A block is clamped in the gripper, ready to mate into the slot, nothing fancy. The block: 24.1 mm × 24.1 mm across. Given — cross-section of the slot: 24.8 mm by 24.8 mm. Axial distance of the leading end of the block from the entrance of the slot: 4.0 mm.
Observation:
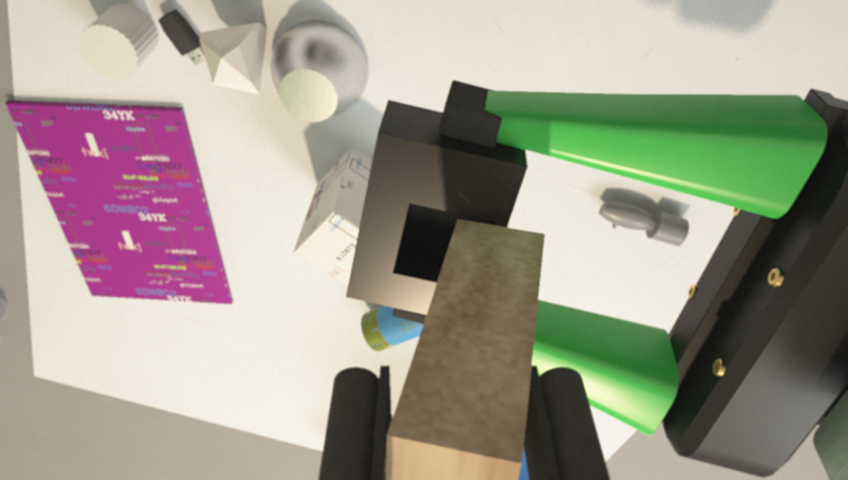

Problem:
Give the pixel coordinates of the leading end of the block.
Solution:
(495,262)
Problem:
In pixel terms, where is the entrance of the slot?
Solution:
(442,248)
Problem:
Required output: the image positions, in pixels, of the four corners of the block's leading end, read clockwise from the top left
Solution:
(457,219), (545,233), (531,303), (450,289)
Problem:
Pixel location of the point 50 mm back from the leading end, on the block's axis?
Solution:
(470,384)
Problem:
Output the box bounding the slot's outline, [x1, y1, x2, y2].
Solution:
[392, 202, 495, 290]
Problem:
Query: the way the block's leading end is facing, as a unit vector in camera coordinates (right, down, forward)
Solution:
[0.20, -0.51, 0.83]
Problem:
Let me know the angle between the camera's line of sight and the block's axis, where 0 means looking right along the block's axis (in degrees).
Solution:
33°
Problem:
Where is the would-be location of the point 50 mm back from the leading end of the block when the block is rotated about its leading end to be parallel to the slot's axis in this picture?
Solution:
(500,390)
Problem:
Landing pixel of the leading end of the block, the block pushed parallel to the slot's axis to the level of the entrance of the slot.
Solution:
(495,254)
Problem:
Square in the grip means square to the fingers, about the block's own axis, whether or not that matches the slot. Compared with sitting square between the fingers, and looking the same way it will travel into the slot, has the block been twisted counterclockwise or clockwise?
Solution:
clockwise
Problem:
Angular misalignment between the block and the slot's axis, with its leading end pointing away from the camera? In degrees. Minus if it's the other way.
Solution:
1
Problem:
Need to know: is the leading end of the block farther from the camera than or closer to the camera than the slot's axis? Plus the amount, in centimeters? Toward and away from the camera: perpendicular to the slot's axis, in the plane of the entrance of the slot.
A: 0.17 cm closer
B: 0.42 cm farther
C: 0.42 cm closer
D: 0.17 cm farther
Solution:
D
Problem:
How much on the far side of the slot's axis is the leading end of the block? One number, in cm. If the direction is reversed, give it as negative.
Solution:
0.17
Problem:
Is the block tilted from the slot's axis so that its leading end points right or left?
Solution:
Right
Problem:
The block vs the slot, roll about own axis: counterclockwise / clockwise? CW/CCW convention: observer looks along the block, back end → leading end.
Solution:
Counterclockwise
